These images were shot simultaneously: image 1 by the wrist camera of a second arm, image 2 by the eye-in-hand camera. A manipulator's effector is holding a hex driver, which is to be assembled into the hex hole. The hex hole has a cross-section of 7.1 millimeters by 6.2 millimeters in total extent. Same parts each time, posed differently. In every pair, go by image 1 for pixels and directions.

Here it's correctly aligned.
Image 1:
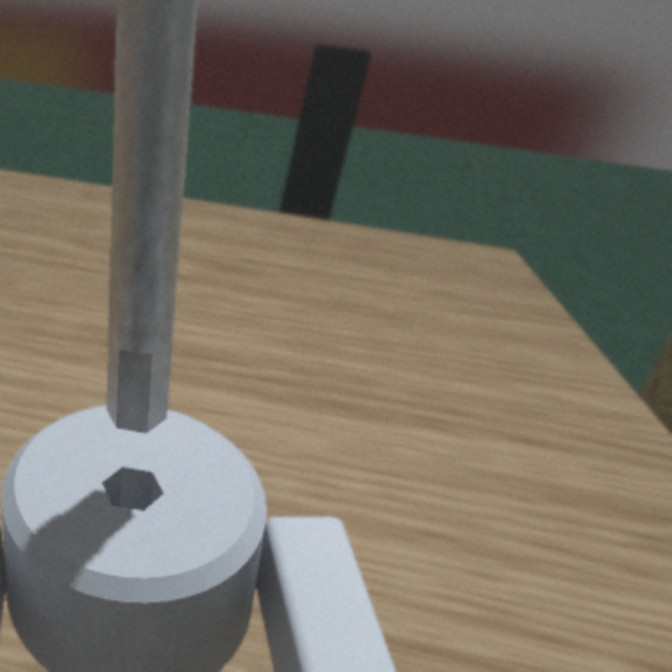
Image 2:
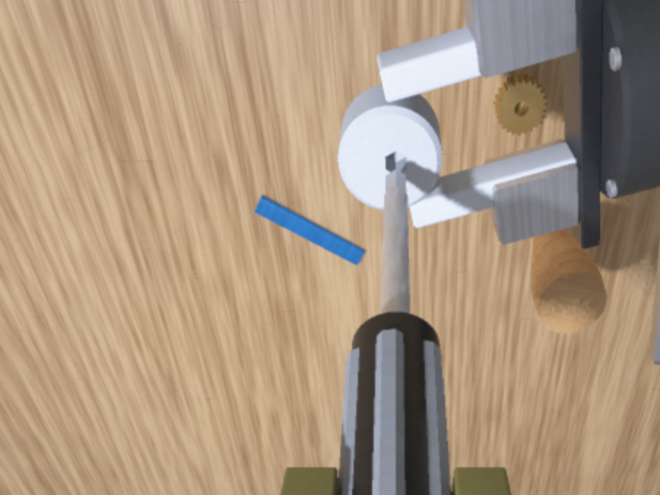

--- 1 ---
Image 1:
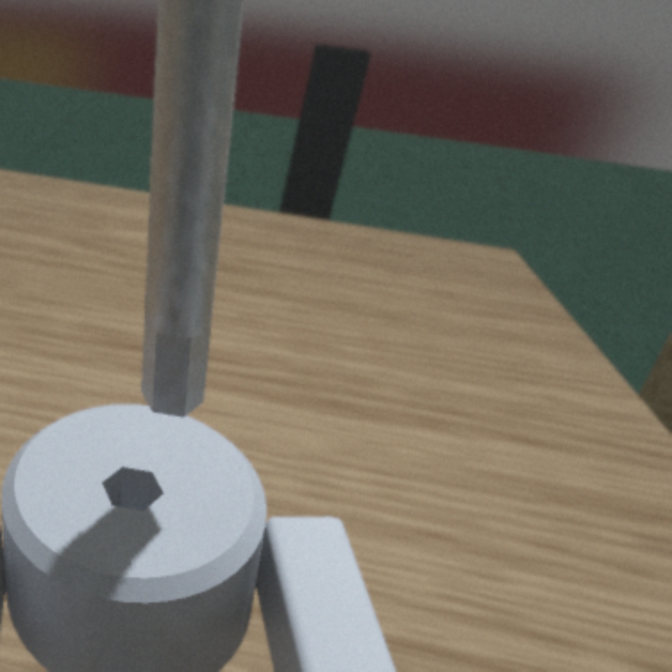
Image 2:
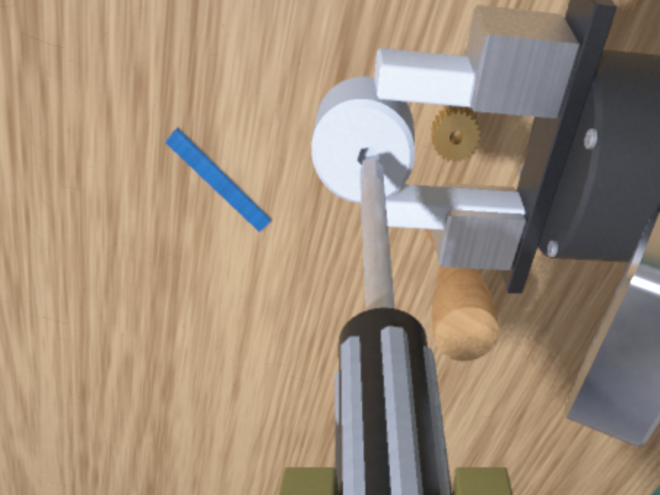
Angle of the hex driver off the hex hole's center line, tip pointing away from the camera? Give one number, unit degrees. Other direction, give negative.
+4
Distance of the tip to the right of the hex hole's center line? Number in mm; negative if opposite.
+3.6
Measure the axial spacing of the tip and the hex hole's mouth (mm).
12.6 mm

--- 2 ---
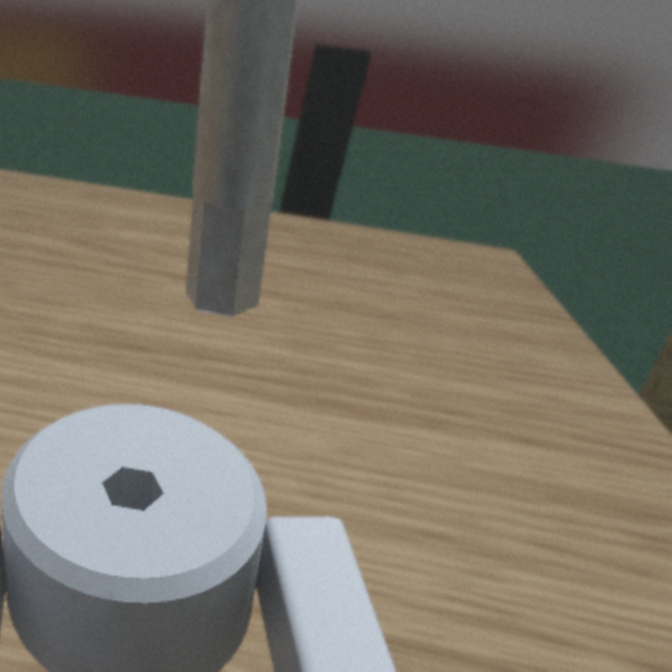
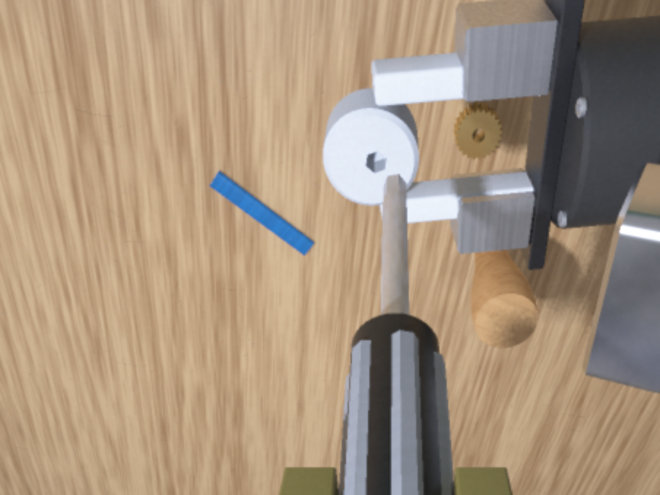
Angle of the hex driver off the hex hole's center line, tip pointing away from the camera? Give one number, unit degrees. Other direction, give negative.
0
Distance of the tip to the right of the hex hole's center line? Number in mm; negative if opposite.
+7.3
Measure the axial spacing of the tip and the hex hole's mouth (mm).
27.1 mm

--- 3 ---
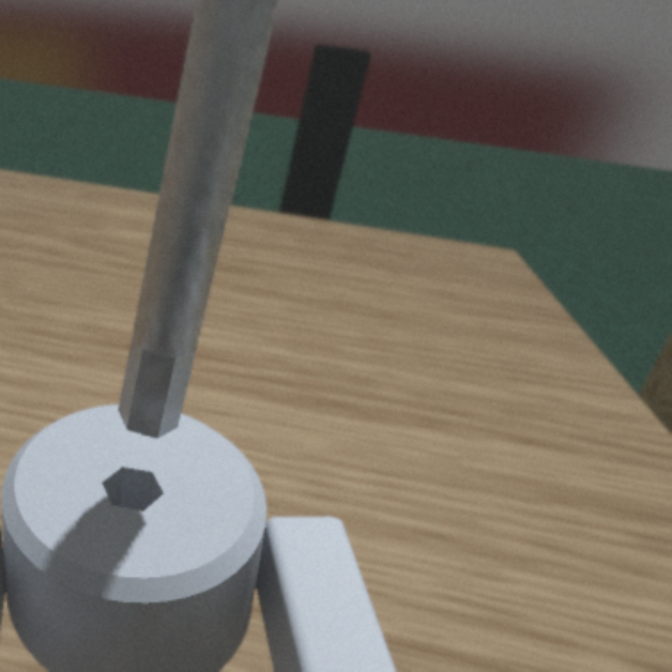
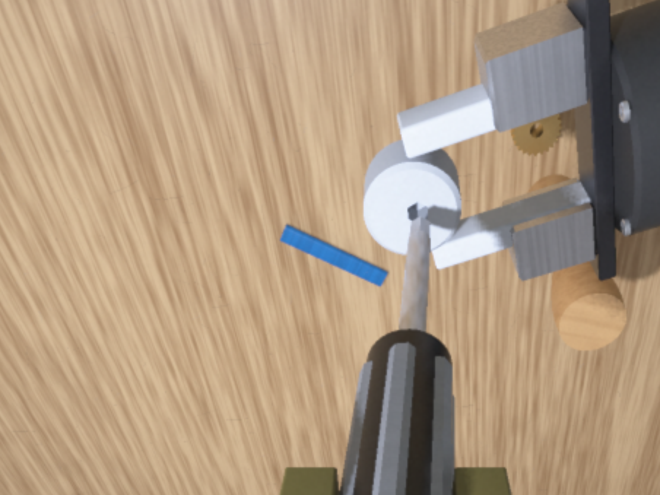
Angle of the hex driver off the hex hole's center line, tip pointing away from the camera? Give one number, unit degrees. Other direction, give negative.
-2
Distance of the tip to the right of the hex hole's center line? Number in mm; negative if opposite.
+1.1
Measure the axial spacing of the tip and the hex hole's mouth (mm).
9.9 mm

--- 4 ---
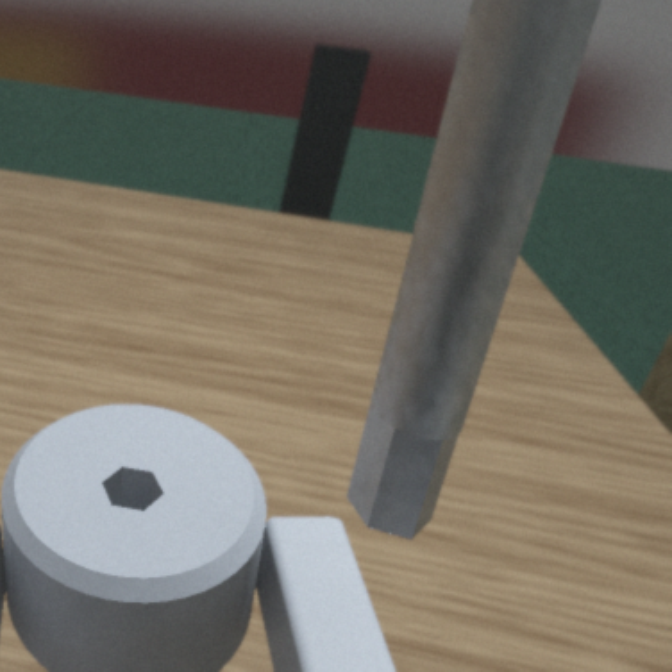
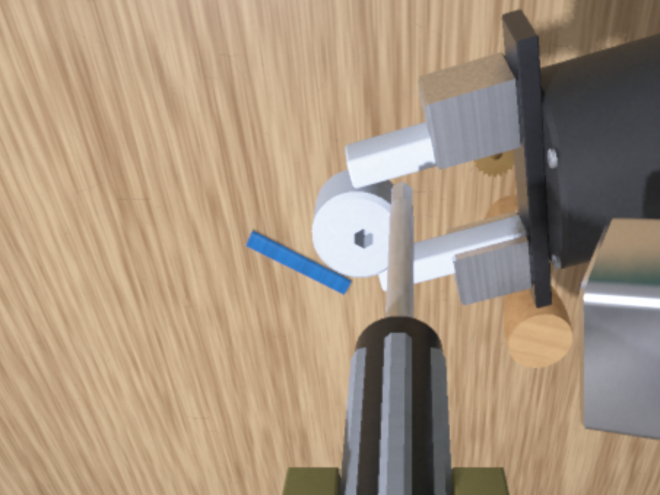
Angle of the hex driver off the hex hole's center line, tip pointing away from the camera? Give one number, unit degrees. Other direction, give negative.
-1
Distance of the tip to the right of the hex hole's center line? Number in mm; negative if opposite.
+23.5
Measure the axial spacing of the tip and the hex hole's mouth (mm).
13.7 mm
